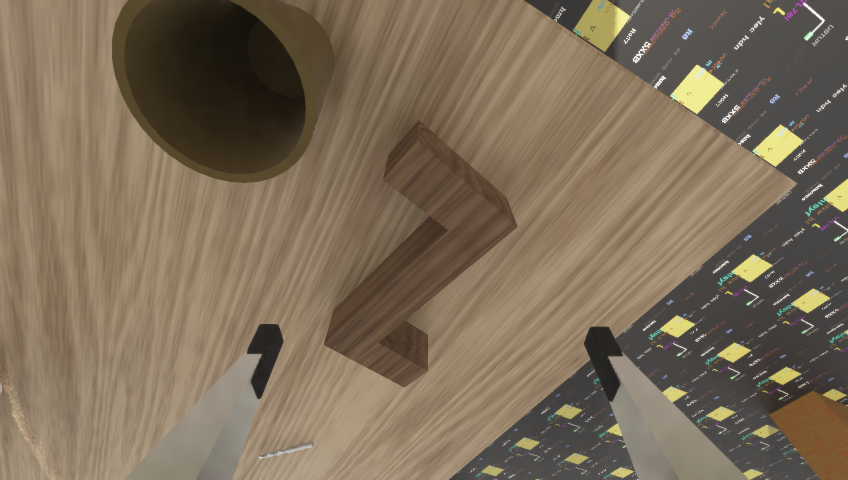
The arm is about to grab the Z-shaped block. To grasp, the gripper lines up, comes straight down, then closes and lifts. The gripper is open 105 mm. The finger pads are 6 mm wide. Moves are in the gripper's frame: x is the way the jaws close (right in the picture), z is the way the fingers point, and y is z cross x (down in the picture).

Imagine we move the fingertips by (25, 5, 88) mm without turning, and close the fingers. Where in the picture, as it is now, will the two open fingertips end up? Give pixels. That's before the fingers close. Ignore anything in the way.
(379, 217) and (572, 218)

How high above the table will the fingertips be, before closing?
26 mm

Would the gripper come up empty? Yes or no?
No
